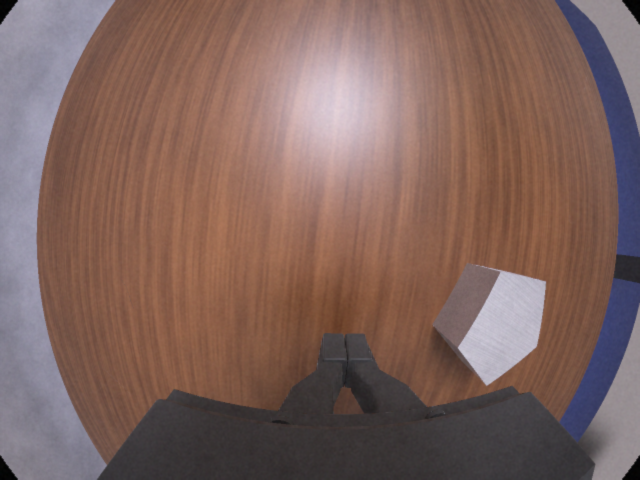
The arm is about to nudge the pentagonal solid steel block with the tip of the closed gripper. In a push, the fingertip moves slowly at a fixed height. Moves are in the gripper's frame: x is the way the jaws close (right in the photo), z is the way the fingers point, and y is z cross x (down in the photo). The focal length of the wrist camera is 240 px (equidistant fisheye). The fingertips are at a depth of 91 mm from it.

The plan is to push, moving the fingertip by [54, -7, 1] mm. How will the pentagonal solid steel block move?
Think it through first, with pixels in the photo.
The push goes from [342, 347] to [462, 327].
In the photo, it goes mostly right.
The center of mass is at [494, 320].
The push's line passes through the center of mass.
Pushing right, through the center of mass, slides it with almost no turn.
Answer: It slides along with almost no turn.

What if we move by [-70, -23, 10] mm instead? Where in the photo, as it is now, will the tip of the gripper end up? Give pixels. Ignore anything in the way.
[188, 276]
